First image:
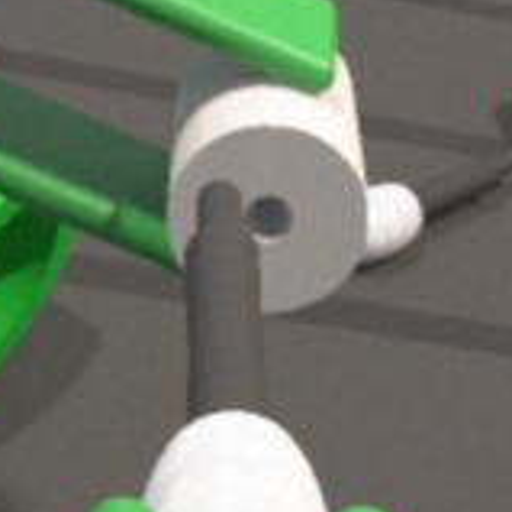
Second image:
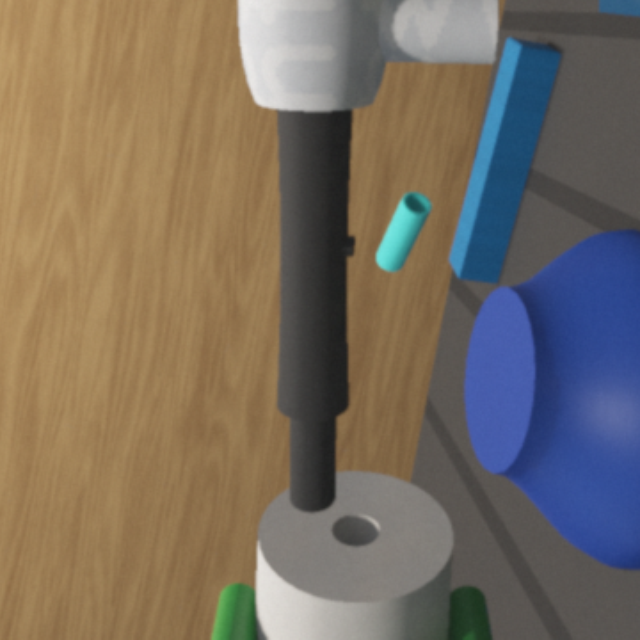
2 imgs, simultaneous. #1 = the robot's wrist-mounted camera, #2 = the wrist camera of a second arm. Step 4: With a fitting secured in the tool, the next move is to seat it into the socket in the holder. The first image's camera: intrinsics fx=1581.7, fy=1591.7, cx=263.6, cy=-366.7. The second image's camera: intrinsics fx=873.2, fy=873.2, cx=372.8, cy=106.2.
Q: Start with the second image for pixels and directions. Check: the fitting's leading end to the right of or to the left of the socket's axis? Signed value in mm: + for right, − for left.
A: -3.8
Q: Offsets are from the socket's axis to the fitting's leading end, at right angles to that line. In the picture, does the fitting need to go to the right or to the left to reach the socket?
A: It needs to go to the right.
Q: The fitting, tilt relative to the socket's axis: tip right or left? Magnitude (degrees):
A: 1 degree right
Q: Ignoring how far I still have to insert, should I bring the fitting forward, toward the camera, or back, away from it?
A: I should bring it back.
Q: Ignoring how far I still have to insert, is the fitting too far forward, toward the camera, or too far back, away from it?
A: It's too far forward.
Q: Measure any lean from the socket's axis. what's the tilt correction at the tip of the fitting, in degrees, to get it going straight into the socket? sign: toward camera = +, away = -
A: -2°
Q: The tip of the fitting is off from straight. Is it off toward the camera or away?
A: toward
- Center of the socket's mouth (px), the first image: (268, 219)
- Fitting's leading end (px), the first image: (219, 200)
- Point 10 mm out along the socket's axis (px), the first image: (270, 284)
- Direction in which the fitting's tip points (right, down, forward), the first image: [-0.05, -0.16, 0.99]
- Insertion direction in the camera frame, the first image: [-0.01, -0.16, 0.99]
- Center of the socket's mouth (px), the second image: (355, 530)
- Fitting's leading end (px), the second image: (312, 499)
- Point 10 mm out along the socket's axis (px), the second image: (358, 429)
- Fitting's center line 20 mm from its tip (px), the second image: (314, 265)
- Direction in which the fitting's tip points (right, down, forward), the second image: [-0.02, 0.99, 0.16]
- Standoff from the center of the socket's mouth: 7.4 mm
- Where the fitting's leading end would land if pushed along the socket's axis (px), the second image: (311, 578)
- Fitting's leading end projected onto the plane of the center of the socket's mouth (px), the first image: (221, 155)
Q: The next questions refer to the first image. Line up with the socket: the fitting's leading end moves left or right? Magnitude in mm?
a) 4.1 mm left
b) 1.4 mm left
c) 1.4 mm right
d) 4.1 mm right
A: d
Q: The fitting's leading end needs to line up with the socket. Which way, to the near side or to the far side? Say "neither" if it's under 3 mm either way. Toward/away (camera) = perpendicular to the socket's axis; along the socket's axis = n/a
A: Far side
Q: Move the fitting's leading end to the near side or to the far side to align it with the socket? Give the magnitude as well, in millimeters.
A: 5.9 mm to the far side
